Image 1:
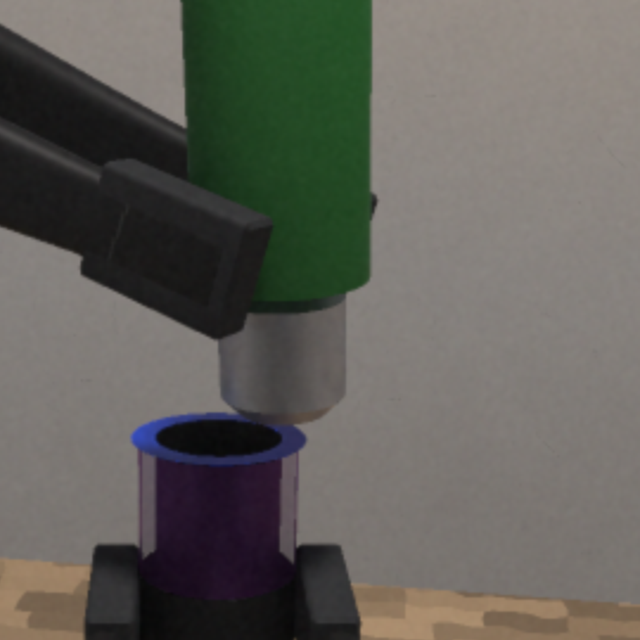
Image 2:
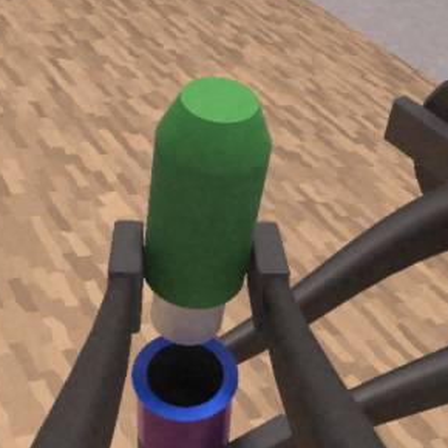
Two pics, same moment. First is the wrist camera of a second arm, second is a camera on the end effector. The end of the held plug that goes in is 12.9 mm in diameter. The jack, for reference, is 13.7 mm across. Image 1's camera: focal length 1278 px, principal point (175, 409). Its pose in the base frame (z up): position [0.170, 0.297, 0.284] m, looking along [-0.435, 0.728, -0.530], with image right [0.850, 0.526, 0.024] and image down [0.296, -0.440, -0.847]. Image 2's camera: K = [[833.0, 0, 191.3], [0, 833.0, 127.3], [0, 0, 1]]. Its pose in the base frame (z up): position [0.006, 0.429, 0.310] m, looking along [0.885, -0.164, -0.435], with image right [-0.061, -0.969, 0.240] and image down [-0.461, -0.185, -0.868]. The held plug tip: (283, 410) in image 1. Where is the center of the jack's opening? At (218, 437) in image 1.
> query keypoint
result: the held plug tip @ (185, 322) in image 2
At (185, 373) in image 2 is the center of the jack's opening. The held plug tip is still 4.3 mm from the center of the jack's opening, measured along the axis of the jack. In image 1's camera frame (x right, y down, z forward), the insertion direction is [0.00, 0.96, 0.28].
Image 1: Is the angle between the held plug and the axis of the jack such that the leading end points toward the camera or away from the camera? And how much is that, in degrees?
4° away

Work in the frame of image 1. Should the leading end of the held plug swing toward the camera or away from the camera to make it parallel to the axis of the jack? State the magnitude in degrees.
4° toward
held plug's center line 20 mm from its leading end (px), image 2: (197, 243)
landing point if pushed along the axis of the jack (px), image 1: (282, 449)
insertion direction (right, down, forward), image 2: [-0.02, 0.80, 0.60]

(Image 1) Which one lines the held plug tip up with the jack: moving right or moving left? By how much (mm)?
6.8 mm left

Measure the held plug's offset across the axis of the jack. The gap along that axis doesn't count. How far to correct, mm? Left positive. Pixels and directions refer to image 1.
6.8 mm

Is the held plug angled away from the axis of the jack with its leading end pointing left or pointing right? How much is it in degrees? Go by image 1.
2° right

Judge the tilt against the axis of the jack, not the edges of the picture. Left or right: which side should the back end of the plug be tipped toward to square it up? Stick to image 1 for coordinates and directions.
Right

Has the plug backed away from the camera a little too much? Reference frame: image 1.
No

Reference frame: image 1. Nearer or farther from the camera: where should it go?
farther
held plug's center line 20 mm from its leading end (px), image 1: (279, 218)
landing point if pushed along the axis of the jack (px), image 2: (185, 338)
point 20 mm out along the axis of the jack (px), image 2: (187, 296)
